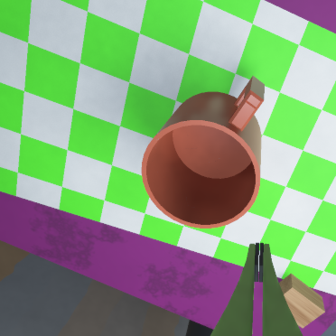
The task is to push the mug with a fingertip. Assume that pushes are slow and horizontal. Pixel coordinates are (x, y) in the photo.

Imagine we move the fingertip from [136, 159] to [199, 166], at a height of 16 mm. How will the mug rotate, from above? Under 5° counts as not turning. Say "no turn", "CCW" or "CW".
CCW
